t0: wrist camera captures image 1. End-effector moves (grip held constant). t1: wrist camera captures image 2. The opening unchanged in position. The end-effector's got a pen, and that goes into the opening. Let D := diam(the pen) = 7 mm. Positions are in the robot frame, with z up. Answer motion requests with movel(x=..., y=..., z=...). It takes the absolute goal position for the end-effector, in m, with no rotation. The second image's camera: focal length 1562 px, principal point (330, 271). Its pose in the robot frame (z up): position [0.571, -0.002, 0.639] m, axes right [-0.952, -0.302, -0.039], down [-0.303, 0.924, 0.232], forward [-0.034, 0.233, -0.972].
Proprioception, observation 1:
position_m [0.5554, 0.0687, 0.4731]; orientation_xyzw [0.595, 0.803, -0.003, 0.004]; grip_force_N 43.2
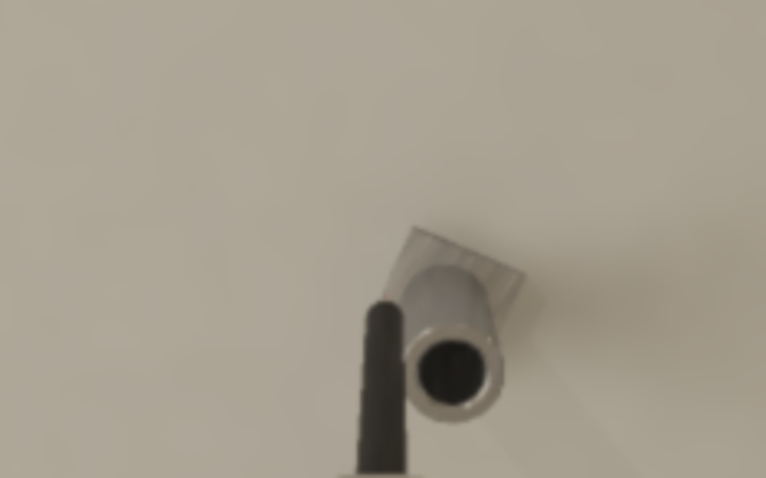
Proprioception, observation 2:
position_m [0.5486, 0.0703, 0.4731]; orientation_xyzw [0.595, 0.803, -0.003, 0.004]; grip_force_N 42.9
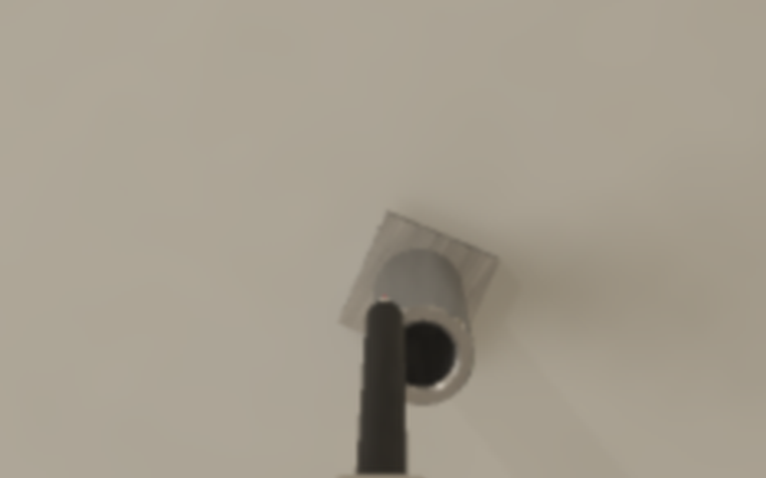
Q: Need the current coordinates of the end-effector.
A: [0.5486, 0.0703, 0.4731]
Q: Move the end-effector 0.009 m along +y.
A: movel(x=0.5486, y=0.0793, z=0.4731)
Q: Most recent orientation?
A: [0.595, 0.803, -0.003, 0.004]
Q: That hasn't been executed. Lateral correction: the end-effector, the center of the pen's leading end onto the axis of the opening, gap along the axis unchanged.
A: movel(x=0.5375, y=0.0809, z=0.4731)
